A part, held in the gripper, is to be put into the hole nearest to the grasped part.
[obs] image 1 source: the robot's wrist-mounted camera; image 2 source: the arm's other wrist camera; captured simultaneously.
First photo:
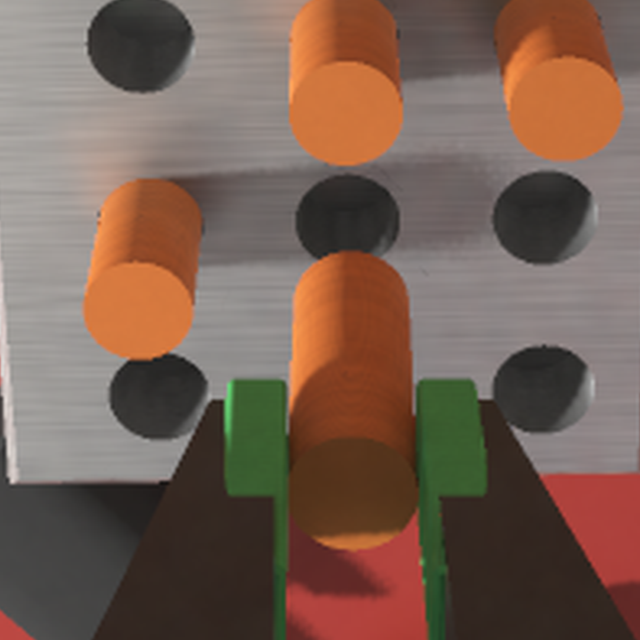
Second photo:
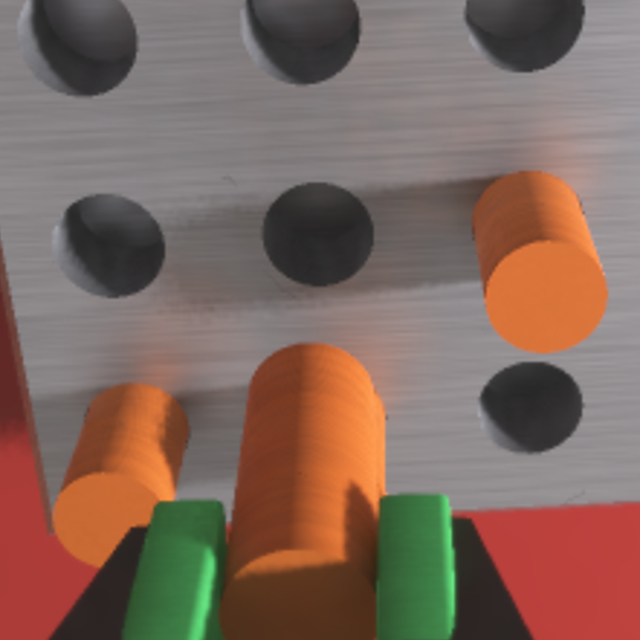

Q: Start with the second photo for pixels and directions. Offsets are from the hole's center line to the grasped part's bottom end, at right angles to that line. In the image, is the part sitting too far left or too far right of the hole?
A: Right

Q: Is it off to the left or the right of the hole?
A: right

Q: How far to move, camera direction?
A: 5 mm toward the camera.
